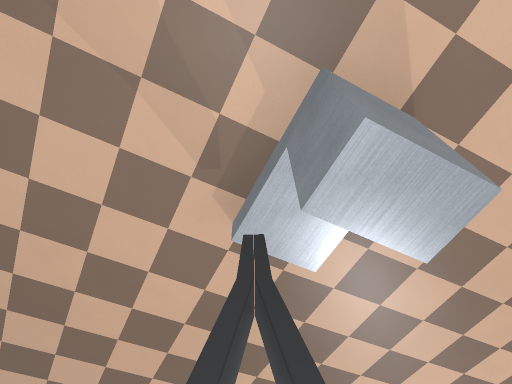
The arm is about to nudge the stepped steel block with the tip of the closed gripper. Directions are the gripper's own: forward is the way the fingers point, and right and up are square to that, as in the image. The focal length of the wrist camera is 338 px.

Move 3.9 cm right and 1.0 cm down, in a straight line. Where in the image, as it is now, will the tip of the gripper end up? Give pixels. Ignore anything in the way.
[342, 270]

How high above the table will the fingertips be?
3.0 cm

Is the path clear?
Yes.

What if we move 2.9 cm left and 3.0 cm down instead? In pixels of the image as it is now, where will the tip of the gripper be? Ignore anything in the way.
[191, 303]

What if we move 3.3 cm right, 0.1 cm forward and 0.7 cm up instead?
[334, 239]
